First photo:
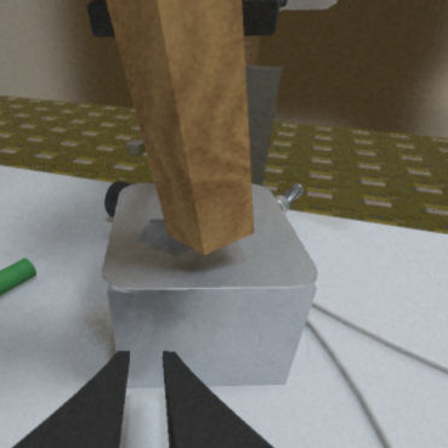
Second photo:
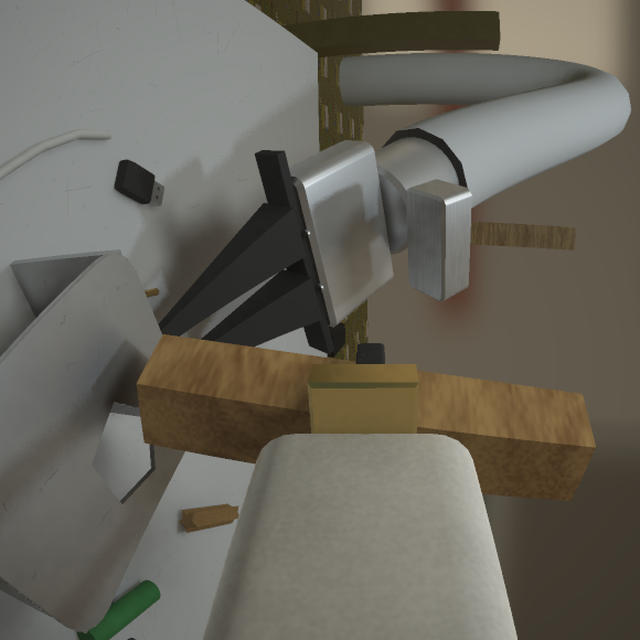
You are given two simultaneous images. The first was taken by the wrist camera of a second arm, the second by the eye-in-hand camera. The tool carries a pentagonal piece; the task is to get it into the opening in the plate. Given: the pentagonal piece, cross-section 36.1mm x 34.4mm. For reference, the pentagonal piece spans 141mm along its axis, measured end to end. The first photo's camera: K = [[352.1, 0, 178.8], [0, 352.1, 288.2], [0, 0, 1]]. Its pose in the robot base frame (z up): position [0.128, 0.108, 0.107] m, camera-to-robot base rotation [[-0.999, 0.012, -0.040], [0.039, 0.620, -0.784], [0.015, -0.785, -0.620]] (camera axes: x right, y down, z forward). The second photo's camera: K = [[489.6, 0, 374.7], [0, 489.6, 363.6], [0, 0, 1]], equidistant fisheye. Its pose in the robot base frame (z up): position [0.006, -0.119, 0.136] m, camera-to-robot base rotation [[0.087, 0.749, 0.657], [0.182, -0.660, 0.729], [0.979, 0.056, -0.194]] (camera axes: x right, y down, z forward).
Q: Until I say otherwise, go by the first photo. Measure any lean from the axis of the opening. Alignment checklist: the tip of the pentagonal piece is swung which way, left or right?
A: right
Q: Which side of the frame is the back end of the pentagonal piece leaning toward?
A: Left
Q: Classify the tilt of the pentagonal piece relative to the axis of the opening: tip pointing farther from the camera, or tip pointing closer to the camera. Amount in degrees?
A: farther, 7°
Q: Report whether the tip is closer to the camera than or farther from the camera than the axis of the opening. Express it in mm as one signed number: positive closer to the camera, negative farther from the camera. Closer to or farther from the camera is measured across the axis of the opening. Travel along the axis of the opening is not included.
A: 14.4
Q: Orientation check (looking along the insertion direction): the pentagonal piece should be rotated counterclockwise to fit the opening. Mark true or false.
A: True
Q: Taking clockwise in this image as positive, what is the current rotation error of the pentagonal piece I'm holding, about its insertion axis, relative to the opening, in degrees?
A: +15°
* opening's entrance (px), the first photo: [173, 234]
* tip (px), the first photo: [212, 225]
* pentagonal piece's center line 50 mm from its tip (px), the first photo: [192, 100]
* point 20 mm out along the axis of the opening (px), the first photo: [173, 194]
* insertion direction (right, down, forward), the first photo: [-0.02, 0.78, 0.62]
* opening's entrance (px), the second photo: [128, 450]
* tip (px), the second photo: [159, 390]
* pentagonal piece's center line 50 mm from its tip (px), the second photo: [303, 413]
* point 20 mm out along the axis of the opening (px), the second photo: [173, 458]
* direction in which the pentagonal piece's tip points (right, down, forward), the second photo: [-0.99, -0.14, -0.03]
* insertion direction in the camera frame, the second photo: [-0.98, -0.06, 0.19]
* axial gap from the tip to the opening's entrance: 12.9 mm
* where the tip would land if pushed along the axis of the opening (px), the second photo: [130, 387]
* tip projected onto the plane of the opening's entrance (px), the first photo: [209, 251]
